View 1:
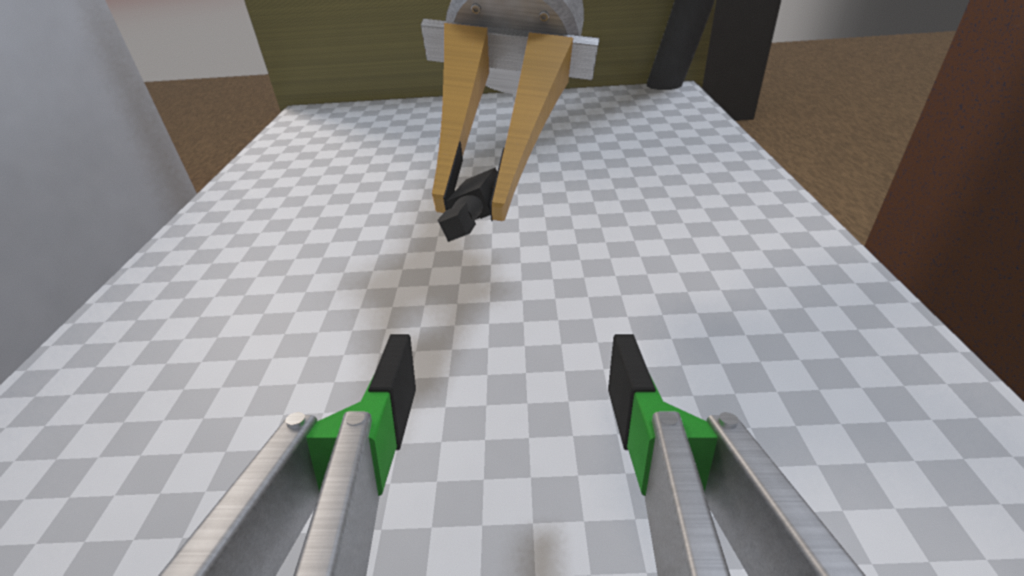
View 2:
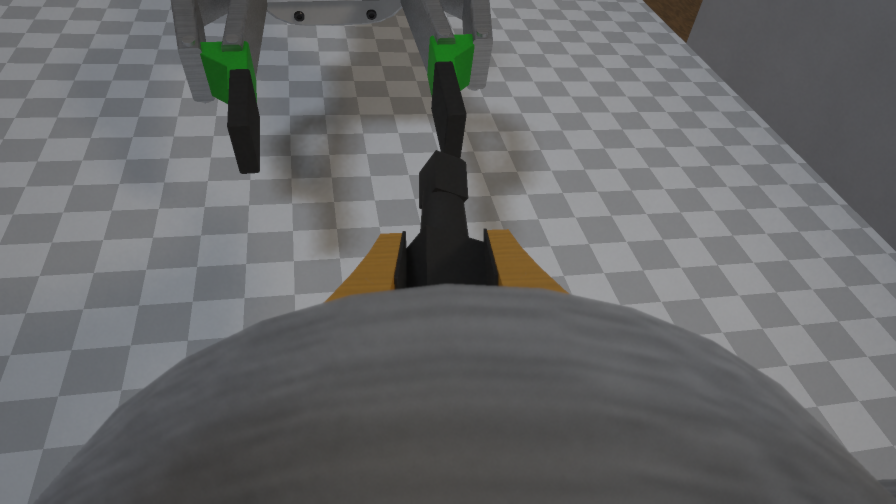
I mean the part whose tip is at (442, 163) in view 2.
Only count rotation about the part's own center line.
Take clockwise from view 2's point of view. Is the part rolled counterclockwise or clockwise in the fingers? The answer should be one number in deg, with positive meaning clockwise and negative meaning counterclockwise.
29
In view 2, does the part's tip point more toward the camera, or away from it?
away
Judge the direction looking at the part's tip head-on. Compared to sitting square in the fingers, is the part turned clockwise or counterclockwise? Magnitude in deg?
29° counterclockwise
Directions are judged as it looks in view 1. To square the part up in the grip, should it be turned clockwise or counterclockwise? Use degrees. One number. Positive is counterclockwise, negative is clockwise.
-29
